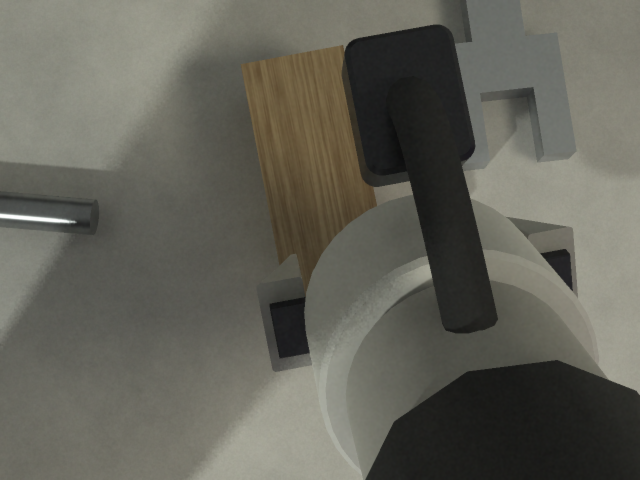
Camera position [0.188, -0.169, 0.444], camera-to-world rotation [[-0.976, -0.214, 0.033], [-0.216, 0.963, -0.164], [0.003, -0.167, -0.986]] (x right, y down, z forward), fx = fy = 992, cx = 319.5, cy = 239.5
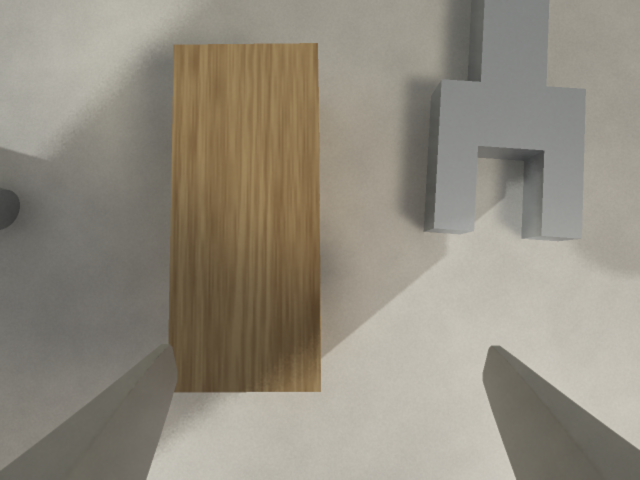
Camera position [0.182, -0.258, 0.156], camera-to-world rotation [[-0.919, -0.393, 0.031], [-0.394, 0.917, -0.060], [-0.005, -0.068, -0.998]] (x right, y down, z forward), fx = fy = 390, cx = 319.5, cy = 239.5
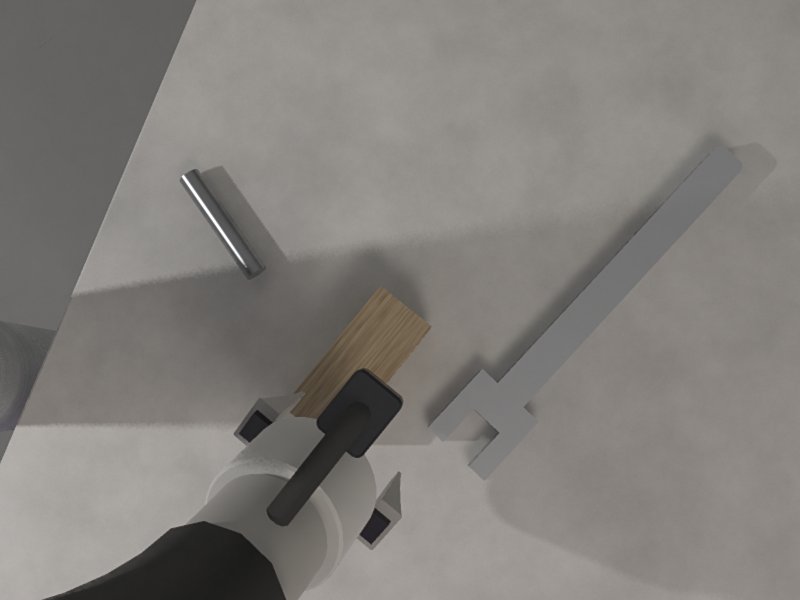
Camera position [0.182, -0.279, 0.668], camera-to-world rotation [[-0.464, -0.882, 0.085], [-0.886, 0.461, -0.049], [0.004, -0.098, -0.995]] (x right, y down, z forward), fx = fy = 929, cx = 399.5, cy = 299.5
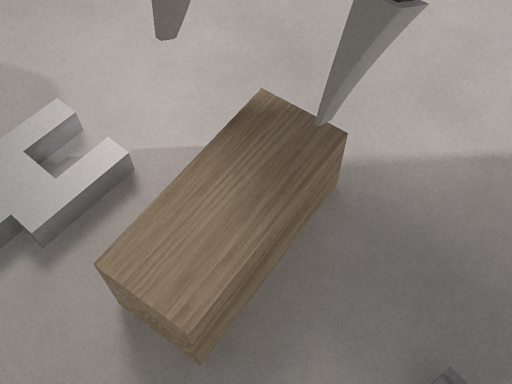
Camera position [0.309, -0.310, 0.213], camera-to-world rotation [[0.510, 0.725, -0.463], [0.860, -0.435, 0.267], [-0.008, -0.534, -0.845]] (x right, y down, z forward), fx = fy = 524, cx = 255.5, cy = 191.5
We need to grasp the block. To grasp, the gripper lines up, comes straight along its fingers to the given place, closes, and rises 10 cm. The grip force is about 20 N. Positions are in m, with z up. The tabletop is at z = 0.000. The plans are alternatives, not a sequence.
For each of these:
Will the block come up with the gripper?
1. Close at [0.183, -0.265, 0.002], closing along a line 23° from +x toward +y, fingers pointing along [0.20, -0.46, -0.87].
No.
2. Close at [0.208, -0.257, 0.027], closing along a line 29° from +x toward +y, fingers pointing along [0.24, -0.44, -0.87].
Yes.
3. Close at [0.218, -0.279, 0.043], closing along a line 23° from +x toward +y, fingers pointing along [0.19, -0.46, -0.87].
No.
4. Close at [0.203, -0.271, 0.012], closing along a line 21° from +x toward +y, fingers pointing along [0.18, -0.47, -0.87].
Yes.
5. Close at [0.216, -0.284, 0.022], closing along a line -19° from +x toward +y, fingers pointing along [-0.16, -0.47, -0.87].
No.
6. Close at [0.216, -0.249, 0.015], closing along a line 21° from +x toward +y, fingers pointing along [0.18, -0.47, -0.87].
Yes.
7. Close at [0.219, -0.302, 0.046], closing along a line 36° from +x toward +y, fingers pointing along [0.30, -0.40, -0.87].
No.
